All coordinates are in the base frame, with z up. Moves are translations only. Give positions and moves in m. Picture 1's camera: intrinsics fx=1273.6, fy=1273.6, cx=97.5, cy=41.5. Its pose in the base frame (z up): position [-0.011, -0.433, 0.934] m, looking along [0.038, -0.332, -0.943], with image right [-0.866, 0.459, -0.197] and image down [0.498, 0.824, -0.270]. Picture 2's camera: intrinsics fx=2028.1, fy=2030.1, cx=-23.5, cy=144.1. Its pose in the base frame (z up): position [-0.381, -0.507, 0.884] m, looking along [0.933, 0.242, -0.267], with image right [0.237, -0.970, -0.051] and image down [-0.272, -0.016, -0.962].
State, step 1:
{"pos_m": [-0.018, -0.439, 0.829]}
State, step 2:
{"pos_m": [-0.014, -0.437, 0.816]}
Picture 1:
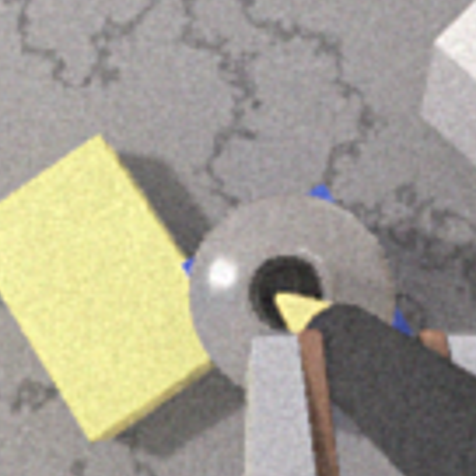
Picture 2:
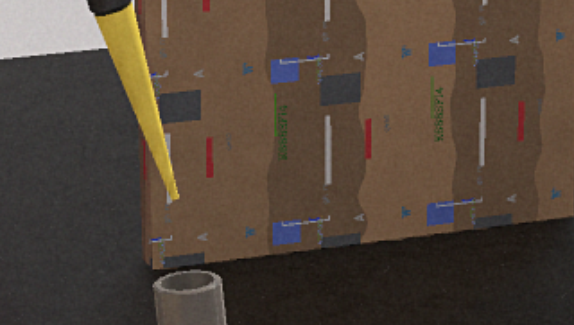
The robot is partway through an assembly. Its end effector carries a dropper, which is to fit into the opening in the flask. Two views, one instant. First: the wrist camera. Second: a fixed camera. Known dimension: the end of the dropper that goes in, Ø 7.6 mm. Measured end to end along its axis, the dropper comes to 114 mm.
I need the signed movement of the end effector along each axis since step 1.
[0.004, 0.002, -0.013]

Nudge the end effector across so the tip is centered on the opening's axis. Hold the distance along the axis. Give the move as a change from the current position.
[-0.001, -0.001, 0.000]

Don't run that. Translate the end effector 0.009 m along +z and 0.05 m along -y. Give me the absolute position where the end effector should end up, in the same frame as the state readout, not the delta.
[-0.014, -0.487, 0.825]
